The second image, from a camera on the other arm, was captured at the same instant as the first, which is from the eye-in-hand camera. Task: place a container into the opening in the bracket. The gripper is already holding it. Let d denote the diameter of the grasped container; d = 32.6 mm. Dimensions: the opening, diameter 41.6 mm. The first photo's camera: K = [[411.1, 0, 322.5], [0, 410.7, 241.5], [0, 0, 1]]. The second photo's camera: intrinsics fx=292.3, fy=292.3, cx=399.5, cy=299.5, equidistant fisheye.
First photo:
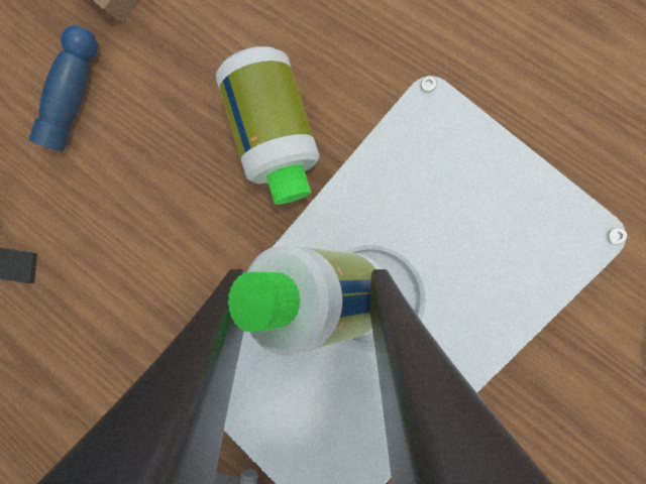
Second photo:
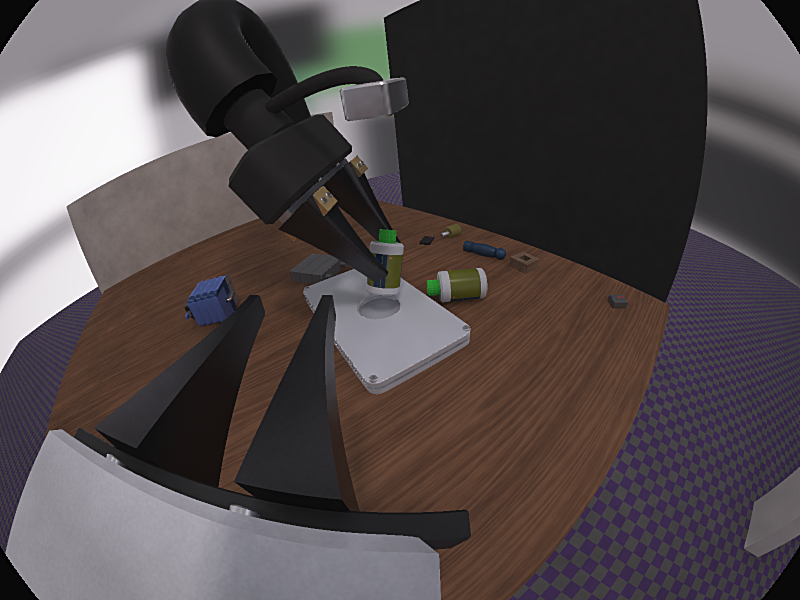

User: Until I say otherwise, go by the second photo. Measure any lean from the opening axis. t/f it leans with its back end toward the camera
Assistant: false

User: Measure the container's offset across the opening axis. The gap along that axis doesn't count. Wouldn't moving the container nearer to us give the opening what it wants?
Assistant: Yes

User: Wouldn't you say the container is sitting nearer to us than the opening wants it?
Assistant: No

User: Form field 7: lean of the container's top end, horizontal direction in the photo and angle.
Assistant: Right, 13°

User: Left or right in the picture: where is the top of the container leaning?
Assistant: Right

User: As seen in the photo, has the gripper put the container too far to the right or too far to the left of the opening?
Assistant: It has put it too far to the right.

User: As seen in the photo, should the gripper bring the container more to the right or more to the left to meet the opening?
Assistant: It should bring it more to the left.

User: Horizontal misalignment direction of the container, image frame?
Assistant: right
